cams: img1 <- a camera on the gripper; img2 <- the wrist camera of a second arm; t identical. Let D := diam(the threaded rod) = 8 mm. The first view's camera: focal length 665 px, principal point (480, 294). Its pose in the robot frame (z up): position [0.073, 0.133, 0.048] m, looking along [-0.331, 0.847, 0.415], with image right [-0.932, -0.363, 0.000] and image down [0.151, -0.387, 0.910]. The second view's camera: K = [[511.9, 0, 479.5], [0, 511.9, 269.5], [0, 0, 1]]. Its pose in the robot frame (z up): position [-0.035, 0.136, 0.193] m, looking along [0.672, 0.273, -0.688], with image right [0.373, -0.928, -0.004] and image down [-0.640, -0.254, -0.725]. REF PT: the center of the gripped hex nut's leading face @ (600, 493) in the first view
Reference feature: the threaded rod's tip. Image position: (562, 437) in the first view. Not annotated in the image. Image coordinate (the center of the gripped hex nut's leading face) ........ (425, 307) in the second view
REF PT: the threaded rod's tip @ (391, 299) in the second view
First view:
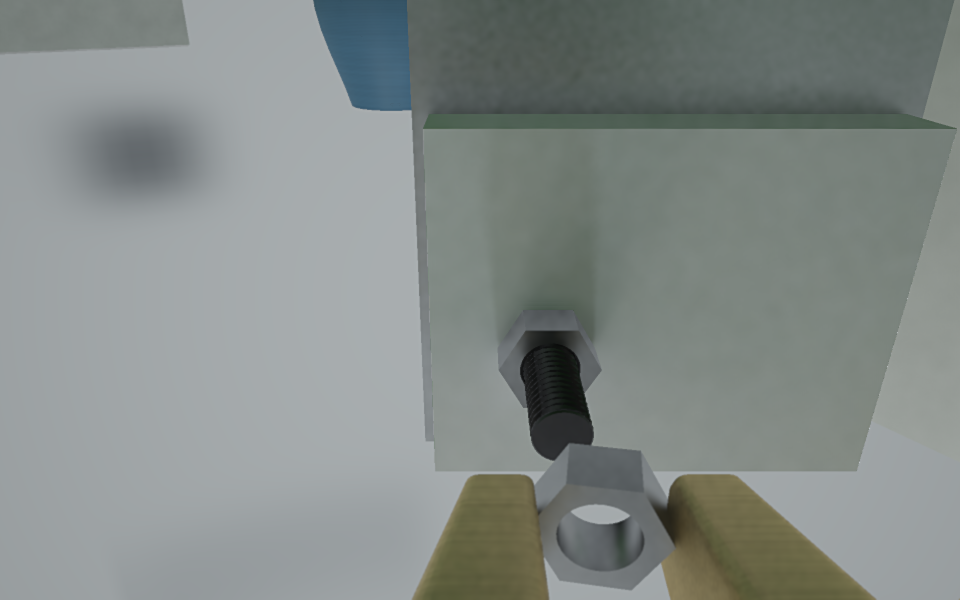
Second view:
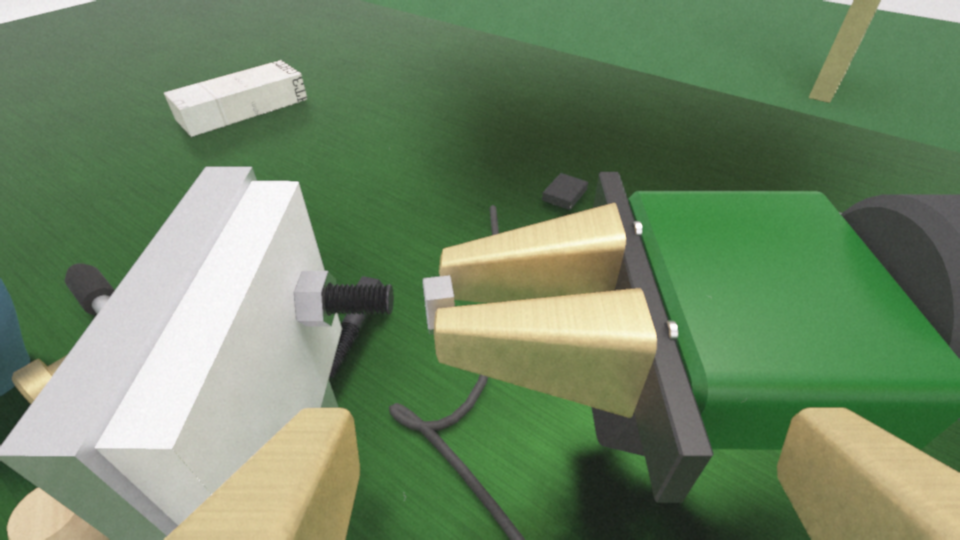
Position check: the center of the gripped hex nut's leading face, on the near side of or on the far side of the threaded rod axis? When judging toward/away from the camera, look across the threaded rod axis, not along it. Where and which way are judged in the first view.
Far side

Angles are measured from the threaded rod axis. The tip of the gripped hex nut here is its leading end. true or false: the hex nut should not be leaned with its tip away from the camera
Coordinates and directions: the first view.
true

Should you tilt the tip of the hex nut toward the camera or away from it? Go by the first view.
toward

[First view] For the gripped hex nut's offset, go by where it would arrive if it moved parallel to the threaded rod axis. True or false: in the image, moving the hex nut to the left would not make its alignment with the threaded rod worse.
True

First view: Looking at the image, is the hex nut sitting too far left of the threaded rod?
No
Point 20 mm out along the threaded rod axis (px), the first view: (586, 567)
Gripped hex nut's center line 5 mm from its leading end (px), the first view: (599, 526)
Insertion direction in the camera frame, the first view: [0.00, -0.42, 0.91]
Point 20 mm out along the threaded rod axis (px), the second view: (469, 299)
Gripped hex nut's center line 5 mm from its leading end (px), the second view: (445, 304)
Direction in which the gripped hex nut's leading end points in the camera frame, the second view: [-0.99, 0.11, -0.12]
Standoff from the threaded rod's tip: 9.2 mm
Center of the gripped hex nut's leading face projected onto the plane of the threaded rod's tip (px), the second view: (389, 307)
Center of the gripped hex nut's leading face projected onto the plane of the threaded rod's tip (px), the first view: (588, 441)
